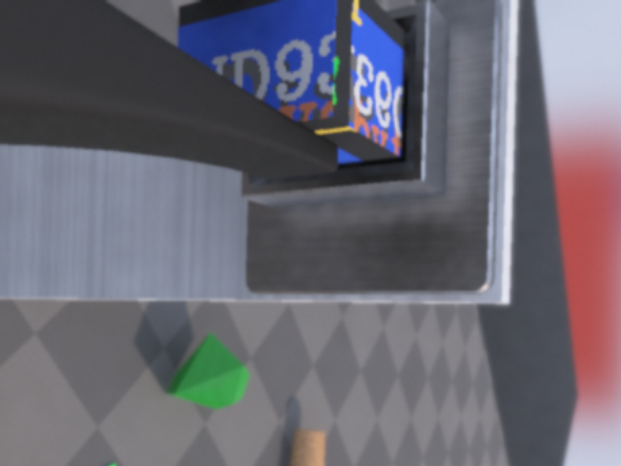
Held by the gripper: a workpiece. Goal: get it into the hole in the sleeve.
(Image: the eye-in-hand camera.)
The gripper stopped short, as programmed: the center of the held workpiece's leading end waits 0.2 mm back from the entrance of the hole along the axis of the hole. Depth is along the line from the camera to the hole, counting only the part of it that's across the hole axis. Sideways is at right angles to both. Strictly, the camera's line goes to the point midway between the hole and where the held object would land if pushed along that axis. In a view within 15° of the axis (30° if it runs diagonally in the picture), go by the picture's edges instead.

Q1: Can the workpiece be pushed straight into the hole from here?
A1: Yes. It's lined up and straight, so slide it straight in.
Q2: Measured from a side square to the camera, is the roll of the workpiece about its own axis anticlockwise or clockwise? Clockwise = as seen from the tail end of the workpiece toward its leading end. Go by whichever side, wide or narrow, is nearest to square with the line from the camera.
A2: anticlockwise
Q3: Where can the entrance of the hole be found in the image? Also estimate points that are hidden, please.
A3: (326, 106)
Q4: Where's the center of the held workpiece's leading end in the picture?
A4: (327, 105)
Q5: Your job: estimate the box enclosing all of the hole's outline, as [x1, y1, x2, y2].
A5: [257, 28, 405, 175]
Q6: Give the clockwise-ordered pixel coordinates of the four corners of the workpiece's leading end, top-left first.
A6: (263, 60), (404, 30), (400, 156), (260, 171)
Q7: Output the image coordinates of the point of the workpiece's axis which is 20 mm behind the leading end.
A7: (266, 67)
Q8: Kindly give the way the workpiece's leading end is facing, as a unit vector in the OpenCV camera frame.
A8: [0.51, 0.02, 0.86]
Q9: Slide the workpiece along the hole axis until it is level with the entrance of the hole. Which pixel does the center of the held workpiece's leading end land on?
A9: (328, 105)
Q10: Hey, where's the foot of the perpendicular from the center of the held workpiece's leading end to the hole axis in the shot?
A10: (326, 105)
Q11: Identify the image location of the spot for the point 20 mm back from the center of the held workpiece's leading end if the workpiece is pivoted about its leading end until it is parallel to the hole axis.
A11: (266, 67)
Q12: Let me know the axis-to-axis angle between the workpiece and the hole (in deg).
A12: 0°
